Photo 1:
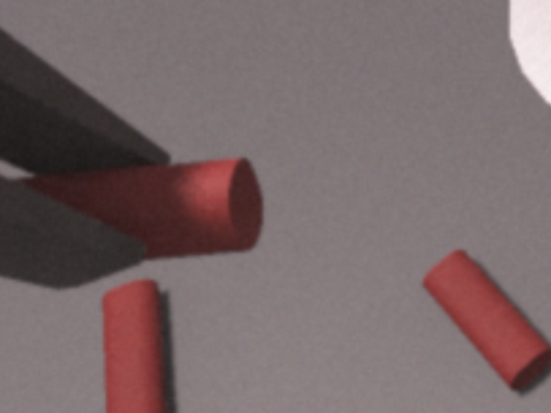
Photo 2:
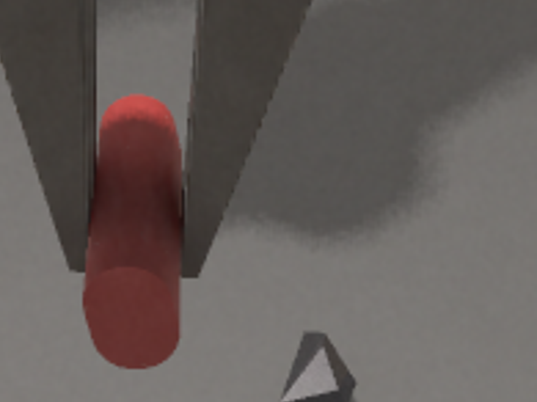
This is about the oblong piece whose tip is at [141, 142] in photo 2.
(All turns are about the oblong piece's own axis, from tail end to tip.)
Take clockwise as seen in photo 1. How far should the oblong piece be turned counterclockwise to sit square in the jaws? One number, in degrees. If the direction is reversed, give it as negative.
15
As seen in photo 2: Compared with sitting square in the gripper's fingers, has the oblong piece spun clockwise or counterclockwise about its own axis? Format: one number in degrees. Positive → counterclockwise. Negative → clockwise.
15
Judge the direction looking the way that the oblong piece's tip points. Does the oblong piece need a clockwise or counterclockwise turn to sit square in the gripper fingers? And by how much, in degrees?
15 deg clockwise
